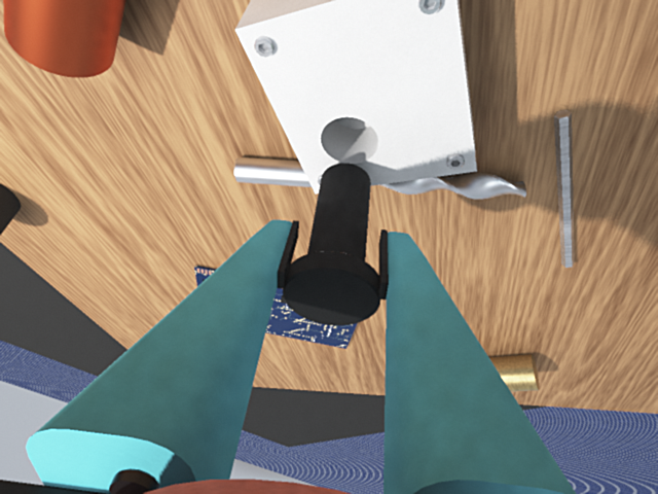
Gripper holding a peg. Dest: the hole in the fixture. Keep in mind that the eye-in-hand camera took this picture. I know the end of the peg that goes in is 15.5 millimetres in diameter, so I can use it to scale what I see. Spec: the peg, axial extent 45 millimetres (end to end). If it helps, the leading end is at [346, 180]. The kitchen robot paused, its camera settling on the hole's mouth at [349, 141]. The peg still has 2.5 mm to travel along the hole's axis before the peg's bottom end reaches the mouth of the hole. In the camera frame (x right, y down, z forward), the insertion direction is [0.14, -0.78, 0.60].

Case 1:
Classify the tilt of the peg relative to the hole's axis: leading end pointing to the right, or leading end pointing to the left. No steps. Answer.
left
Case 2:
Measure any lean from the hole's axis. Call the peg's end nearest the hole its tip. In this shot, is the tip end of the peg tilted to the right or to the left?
It's tilted to the left.
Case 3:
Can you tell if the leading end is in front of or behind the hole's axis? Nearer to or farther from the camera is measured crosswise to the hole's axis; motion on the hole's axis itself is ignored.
behind
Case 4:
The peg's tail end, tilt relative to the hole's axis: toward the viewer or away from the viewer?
toward
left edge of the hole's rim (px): [320, 136]
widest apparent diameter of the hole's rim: 58 px
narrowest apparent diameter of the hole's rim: 46 px
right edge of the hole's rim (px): [378, 146]
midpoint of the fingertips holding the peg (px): [339, 232]
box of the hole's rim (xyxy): [320, 117, 378, 163]
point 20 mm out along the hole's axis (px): [340, 190]
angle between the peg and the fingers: 15.0°
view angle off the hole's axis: 39.6°
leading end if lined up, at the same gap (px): [348, 147]
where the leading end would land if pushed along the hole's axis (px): [347, 174]
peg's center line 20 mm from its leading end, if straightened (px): [337, 229]
